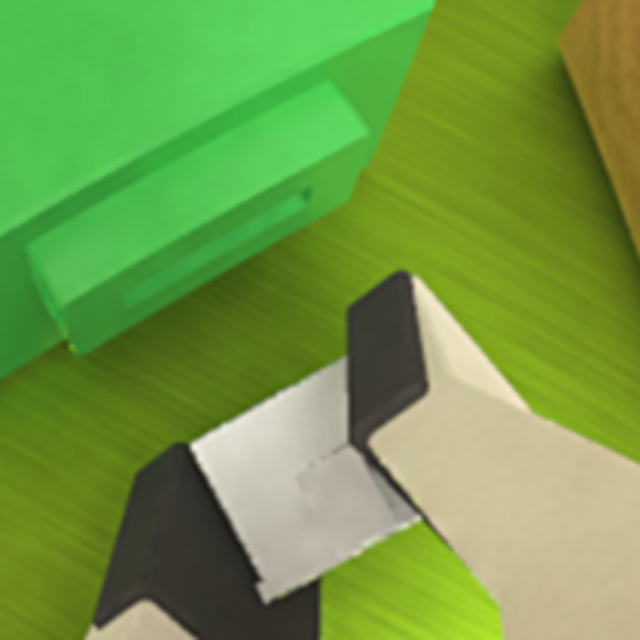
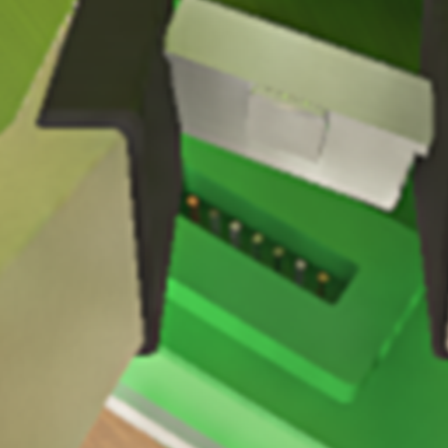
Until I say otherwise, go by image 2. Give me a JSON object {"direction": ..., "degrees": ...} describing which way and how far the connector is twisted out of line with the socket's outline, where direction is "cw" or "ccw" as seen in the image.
{"direction": "ccw", "degrees": 12}

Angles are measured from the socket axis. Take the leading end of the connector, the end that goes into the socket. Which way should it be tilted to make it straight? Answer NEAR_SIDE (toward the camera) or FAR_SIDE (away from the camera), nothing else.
NEAR_SIDE

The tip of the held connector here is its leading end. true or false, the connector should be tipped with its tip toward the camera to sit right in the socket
true

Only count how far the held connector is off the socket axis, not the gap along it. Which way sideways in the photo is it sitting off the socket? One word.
right

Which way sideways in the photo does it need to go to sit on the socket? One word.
left

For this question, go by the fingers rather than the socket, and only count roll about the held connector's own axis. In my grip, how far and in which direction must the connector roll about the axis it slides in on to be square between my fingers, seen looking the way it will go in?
20° counterclockwise

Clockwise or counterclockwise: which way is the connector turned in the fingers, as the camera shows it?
clockwise

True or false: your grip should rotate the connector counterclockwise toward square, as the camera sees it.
True

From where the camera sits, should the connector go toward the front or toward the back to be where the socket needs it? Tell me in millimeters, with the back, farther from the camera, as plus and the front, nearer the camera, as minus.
-2.2 mm

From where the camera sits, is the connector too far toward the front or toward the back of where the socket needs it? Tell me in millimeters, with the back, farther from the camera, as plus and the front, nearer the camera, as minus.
+2.2 mm

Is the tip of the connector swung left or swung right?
It's swung left.

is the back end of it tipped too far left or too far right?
right

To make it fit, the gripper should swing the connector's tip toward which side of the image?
Right
